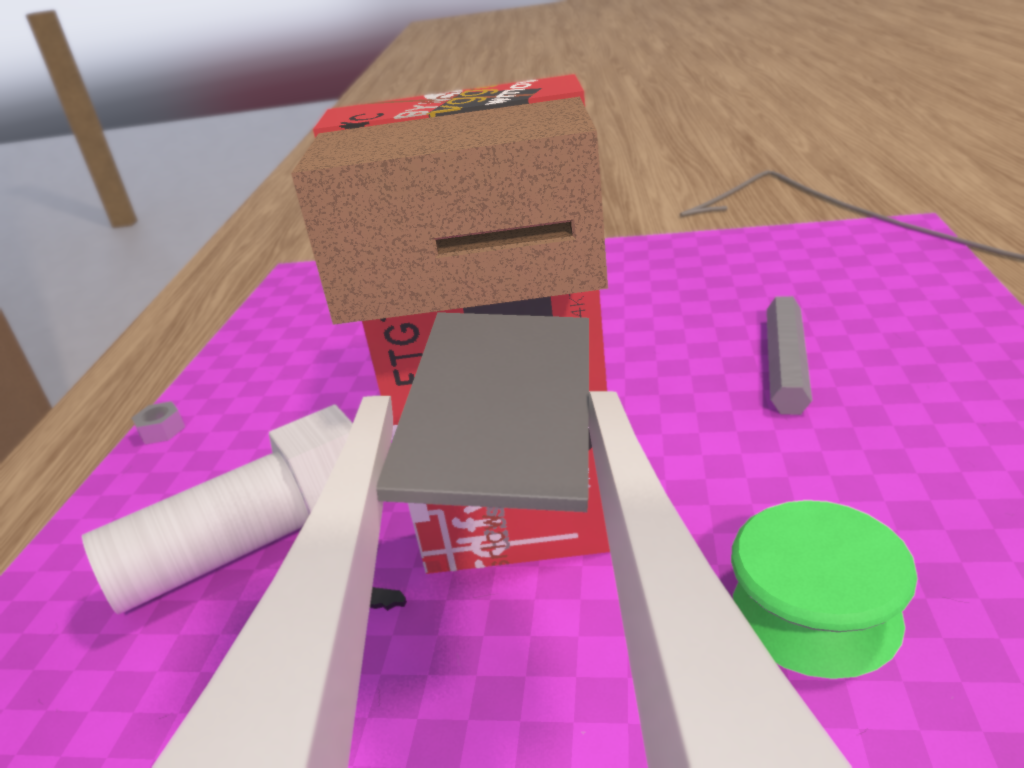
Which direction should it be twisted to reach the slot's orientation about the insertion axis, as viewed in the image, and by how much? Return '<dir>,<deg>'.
counterclockwise,7

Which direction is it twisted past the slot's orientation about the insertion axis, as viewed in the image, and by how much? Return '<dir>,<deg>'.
clockwise,7

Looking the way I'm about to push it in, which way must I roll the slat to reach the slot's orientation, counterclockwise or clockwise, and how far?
Counterclockwise, 7°.

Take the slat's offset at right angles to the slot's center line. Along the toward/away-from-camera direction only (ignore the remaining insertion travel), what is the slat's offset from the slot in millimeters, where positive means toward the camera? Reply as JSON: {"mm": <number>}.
{"mm": -6.1}

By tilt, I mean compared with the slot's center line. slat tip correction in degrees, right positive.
-7

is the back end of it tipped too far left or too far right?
left

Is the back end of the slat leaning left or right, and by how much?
Left, 7°
